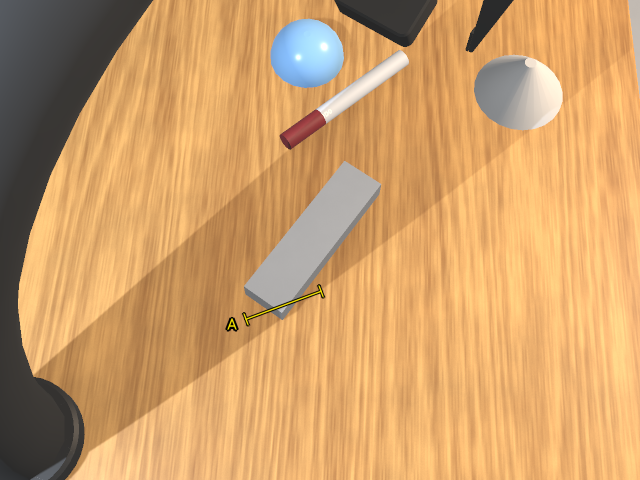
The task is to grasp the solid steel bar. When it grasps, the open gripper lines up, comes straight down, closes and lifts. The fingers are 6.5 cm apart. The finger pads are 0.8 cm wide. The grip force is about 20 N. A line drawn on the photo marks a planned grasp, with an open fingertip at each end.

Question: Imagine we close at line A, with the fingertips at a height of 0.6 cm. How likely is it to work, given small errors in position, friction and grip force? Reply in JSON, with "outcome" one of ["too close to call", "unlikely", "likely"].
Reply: {"outcome": "unlikely"}
